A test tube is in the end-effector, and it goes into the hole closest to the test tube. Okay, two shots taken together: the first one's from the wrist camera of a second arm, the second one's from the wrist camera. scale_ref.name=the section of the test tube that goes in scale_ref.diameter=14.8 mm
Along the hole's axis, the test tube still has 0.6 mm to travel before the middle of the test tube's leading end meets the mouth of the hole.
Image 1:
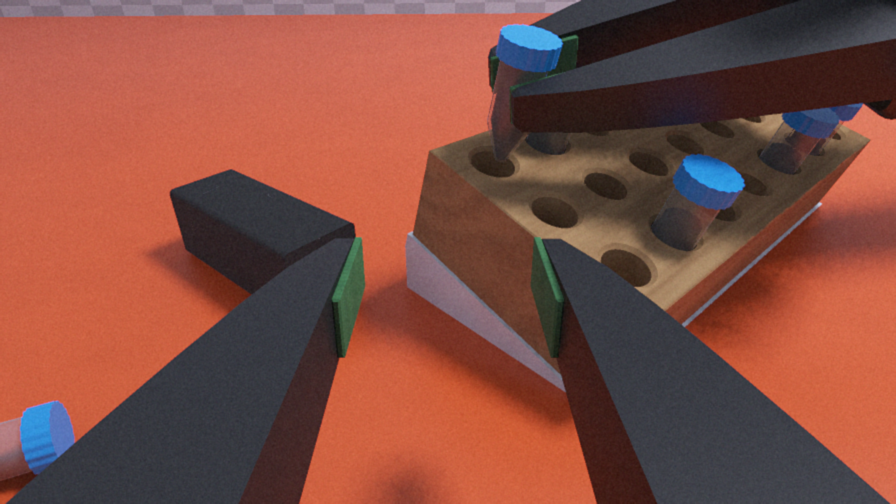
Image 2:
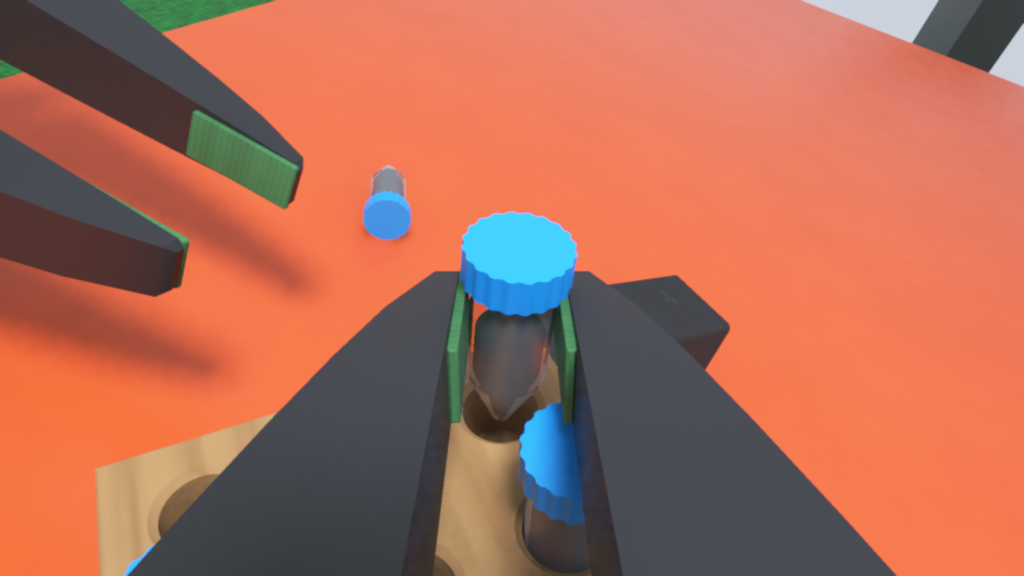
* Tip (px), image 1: [500, 159]
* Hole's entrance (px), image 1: [494, 161]
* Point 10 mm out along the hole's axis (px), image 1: [501, 136]
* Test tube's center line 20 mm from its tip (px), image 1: [513, 106]
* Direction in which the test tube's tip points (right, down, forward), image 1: [-0.15, 0.74, 0.66]
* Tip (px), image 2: [500, 413]
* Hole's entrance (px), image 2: [500, 406]
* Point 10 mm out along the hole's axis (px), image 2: [502, 374]
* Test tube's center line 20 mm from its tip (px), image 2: [508, 343]
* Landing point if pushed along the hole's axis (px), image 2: [500, 415]
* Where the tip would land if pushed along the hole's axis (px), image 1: [499, 161]

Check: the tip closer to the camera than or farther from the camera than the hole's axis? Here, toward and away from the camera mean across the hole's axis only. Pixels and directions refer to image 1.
Farther

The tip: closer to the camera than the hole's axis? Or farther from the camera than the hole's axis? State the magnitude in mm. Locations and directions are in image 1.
1.1 mm farther

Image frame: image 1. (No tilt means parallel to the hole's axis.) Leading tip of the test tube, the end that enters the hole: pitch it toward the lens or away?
Away

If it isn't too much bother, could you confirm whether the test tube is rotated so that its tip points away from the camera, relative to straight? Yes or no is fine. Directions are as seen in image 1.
No
